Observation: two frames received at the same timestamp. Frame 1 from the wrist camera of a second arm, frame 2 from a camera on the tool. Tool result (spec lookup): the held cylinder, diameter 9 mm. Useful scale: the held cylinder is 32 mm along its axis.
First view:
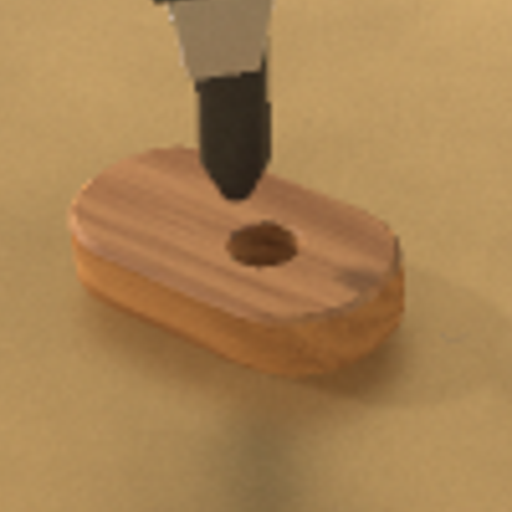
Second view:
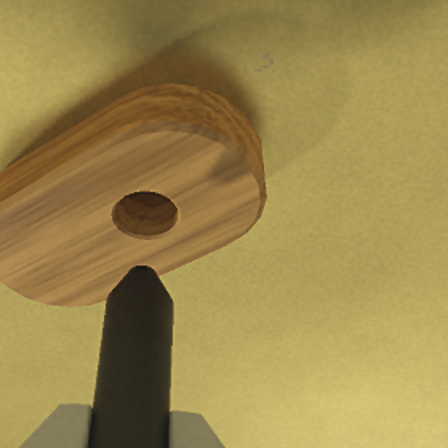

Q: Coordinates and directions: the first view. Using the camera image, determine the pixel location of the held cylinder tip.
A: (236, 193)
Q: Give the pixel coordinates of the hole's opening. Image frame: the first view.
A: (264, 243)
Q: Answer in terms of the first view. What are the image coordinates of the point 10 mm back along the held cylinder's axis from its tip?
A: (234, 125)
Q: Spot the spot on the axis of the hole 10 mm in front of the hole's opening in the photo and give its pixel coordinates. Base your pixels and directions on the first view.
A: (258, 179)
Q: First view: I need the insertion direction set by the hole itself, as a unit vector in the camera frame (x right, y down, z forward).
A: [0.07, 0.73, 0.68]
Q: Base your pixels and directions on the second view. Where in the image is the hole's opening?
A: (146, 216)
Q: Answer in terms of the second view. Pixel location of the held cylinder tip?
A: (142, 274)
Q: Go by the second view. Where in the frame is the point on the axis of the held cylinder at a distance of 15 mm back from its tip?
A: (134, 365)
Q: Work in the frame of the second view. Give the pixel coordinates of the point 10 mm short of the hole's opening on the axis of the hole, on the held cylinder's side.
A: (142, 269)
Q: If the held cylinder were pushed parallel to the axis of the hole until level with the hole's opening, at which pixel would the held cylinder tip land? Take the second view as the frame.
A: (145, 229)
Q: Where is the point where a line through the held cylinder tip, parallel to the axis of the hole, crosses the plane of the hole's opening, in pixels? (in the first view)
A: (242, 247)
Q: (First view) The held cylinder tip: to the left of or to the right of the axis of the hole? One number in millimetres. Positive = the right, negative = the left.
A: -2.9
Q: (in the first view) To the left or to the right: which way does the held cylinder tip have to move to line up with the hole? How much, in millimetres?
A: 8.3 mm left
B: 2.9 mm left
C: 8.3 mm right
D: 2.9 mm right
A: D
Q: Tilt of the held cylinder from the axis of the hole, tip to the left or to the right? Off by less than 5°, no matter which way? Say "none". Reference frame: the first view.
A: none
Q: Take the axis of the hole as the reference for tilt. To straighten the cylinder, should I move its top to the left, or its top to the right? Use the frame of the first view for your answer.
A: Top to the left
